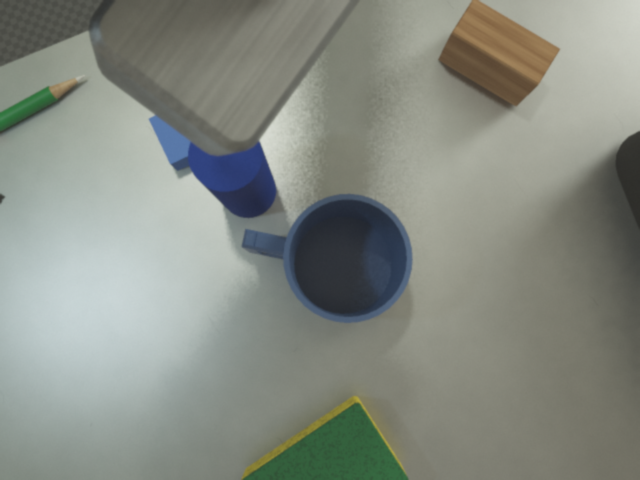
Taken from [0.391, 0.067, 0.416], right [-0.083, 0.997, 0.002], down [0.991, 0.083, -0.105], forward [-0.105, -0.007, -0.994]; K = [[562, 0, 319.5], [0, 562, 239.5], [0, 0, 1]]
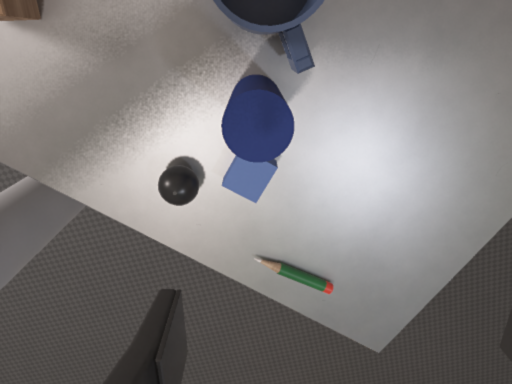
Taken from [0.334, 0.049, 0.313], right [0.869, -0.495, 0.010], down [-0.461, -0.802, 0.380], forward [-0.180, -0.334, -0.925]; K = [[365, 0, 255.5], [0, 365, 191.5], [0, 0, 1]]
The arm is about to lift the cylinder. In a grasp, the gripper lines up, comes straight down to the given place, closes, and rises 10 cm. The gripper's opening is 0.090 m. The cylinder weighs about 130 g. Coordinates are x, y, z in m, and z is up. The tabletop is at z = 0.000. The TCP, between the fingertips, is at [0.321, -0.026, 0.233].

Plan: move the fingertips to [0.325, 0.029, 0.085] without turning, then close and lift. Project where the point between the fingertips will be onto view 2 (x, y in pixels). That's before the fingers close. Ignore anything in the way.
[255, 79]

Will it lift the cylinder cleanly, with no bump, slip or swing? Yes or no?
No
